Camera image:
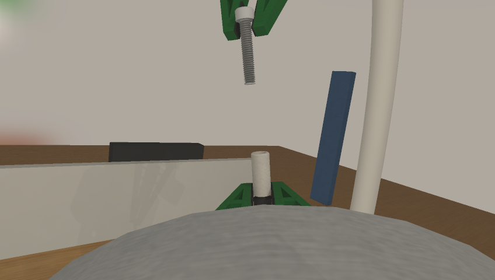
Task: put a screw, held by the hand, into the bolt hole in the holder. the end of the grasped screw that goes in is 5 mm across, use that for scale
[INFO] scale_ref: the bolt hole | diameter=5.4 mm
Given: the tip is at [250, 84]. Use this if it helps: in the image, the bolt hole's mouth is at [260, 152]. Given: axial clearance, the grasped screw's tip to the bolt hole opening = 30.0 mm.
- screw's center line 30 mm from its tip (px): [244, 10]
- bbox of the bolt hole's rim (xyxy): [254, 151, 266, 153]
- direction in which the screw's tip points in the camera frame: [0.08, 0.99, 0.12]
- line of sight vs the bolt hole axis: 79 degrees
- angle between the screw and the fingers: 34 degrees
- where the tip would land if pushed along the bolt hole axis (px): [254, 153]
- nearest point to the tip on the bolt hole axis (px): [256, 84]

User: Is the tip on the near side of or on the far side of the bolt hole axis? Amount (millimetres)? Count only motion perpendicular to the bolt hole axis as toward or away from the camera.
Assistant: Can't tell exactly from this view: probably between 9.0 mm to the near side and 1.0 mm to the far side. A closer look or another angle would help.

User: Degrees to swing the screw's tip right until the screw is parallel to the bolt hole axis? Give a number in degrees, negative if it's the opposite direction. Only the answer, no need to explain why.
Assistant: -1
